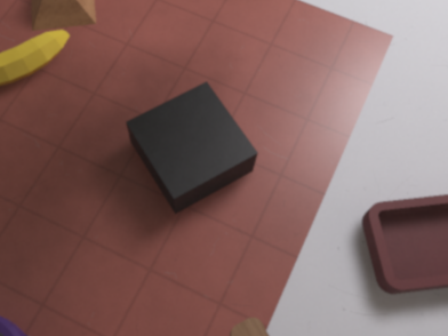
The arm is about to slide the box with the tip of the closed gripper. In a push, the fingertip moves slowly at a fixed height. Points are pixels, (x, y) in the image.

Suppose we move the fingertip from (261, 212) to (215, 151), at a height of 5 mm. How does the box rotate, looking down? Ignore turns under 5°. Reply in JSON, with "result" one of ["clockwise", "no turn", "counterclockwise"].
{"result": "counterclockwise"}
